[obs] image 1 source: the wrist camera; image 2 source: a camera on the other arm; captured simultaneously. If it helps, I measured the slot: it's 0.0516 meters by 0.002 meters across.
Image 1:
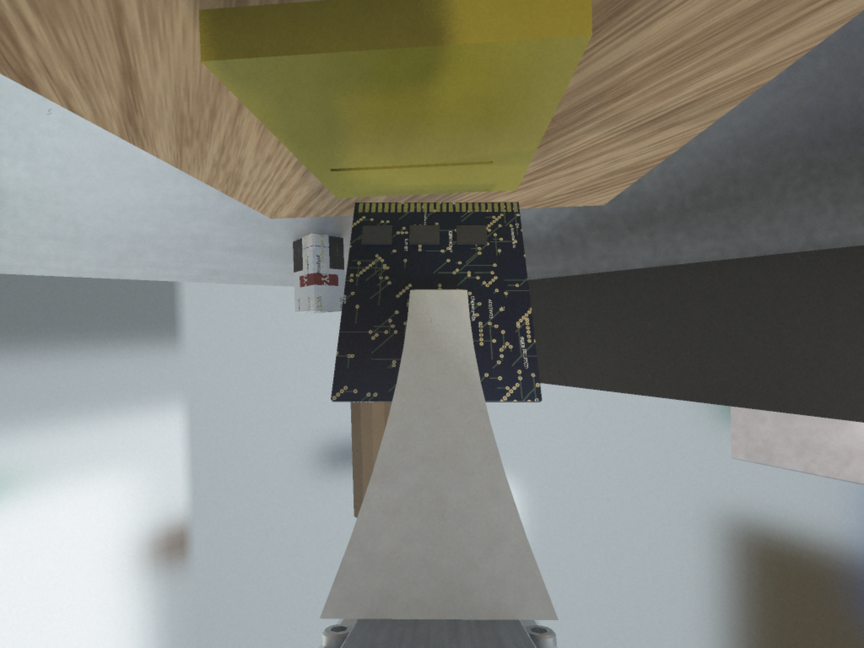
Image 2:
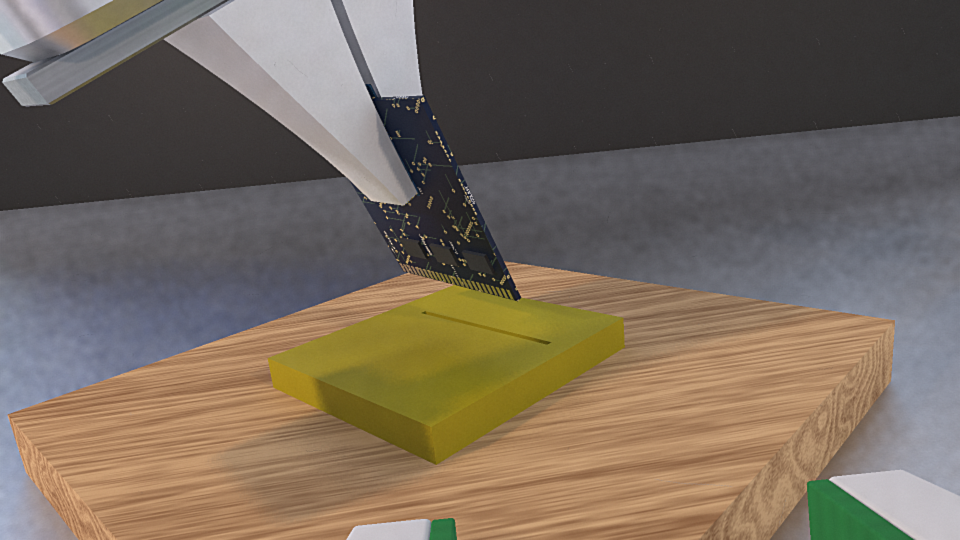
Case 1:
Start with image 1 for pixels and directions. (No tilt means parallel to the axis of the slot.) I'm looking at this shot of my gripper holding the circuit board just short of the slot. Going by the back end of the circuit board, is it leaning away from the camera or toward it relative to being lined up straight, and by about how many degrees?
Toward the camera, 25°
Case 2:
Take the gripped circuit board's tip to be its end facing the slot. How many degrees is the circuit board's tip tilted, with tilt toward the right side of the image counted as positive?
2°
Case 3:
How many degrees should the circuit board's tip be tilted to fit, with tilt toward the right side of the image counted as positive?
-2°
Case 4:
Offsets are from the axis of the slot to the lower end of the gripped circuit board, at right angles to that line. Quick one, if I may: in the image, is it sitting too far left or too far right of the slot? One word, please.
right
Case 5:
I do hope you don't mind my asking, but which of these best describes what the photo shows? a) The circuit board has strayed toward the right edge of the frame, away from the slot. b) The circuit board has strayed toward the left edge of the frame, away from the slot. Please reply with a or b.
a
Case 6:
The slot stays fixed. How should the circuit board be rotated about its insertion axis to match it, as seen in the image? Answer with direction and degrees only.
counterclockwise 3 degrees
